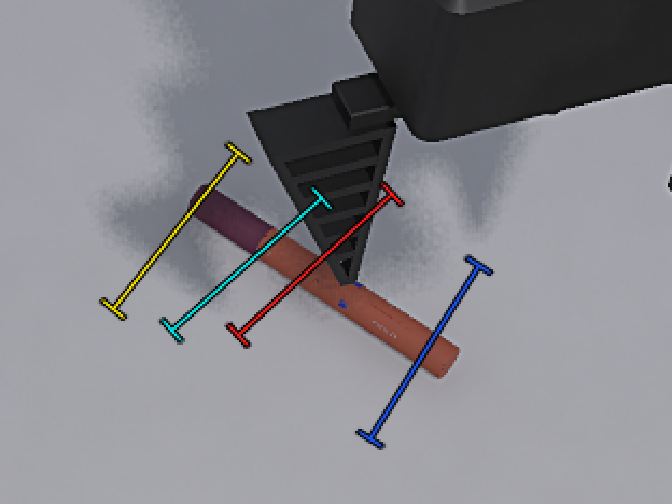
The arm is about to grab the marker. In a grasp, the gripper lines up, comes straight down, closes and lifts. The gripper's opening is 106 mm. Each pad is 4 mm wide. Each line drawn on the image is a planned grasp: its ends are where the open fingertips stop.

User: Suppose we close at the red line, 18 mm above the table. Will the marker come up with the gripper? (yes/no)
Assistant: no
